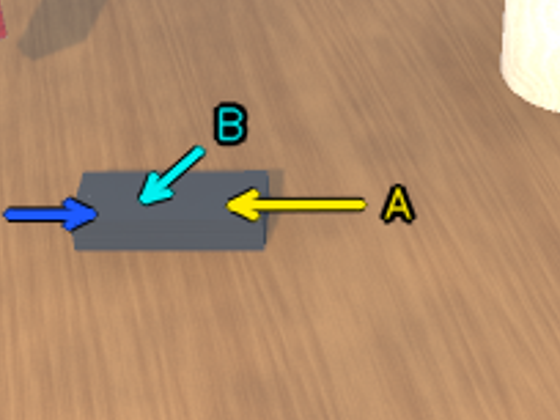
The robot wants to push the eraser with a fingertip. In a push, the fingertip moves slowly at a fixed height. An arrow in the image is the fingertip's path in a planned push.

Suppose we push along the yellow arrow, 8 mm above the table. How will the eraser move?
It slides along with almost no turn.
